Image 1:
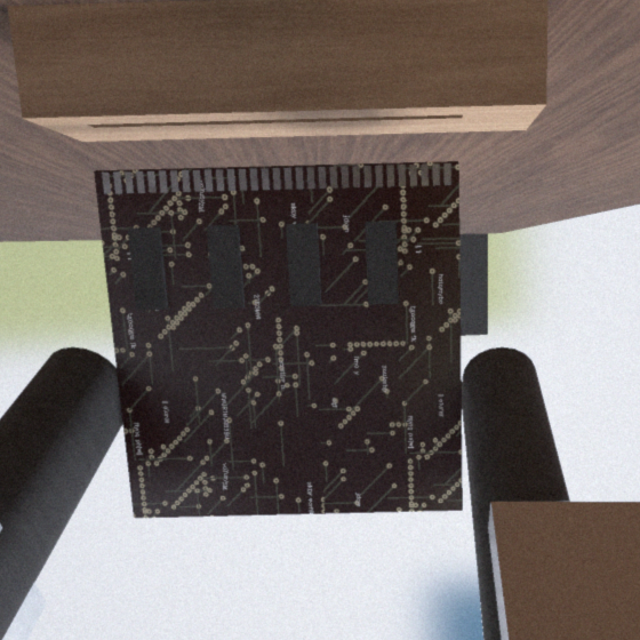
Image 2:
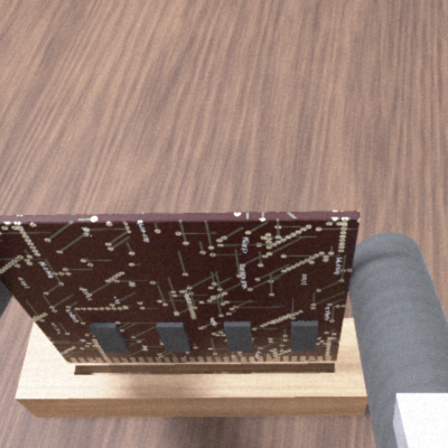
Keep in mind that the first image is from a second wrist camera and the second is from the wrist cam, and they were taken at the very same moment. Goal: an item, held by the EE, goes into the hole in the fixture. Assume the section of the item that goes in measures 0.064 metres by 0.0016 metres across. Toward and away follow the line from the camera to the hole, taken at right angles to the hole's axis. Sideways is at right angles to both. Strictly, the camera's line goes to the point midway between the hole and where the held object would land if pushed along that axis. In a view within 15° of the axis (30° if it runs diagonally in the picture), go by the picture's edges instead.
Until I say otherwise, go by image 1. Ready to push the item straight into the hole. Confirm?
Yes. It's lined up and straight, so slide it straight in.

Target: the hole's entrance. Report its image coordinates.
(276, 121)

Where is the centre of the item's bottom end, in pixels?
(277, 166)

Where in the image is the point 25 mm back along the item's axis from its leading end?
(286, 309)

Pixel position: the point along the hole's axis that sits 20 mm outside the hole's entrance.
(283, 239)

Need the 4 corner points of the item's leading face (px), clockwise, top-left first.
(100, 170), (452, 161), (452, 162), (104, 171)

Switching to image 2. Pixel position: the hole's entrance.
(204, 369)

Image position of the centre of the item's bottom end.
(202, 359)

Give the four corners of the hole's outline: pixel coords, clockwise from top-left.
(76, 365), (333, 362), (334, 373), (74, 375)

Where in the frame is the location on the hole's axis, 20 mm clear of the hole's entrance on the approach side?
(194, 339)

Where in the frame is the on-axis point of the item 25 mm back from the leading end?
(188, 317)

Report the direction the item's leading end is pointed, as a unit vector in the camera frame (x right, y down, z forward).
[0.02, 0.62, 0.78]

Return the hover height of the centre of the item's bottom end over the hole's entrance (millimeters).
7.5

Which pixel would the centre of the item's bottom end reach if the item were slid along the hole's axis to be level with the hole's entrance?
(205, 369)

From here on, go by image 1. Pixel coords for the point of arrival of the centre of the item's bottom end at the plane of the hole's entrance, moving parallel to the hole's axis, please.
(274, 121)

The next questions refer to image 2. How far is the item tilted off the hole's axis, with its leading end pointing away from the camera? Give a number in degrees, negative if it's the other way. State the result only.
0
